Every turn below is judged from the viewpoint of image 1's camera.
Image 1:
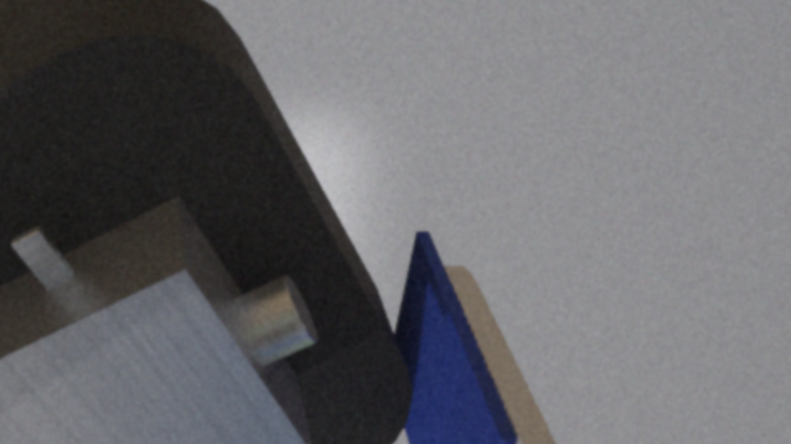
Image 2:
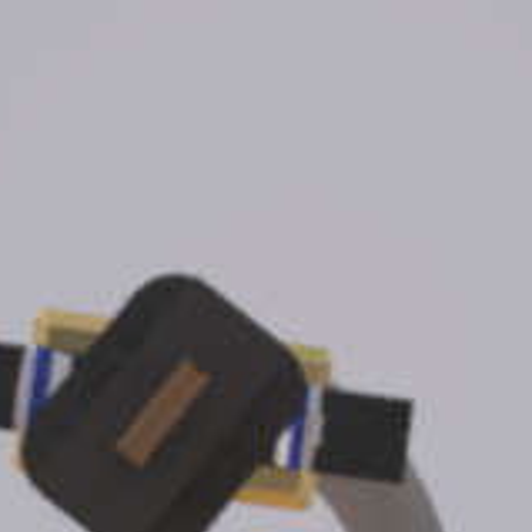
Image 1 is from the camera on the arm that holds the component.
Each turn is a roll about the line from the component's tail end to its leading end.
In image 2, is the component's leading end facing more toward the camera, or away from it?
toward

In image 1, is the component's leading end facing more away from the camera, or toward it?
away

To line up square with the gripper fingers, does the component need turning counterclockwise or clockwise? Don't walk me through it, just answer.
clockwise

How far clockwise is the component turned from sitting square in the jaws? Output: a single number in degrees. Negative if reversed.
-30.5
